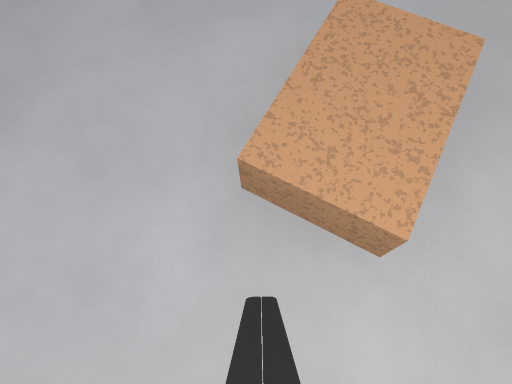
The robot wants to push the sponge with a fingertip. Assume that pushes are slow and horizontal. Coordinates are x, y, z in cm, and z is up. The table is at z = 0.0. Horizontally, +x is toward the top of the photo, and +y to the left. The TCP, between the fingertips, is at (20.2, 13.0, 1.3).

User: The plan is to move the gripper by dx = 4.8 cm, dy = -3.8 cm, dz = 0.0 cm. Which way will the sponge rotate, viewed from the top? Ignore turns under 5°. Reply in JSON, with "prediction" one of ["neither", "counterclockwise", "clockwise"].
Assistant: {"prediction": "counterclockwise"}
